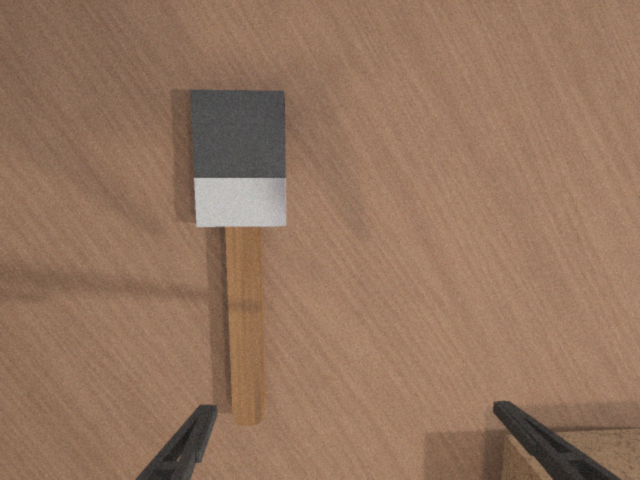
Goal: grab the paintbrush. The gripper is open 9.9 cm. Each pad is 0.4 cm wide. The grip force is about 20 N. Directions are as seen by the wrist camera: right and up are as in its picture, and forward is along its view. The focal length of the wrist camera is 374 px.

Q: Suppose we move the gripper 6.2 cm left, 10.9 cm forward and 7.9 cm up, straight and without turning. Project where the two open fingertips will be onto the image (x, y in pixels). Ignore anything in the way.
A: [167, 209] and [322, 212]

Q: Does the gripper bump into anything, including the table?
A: Yes
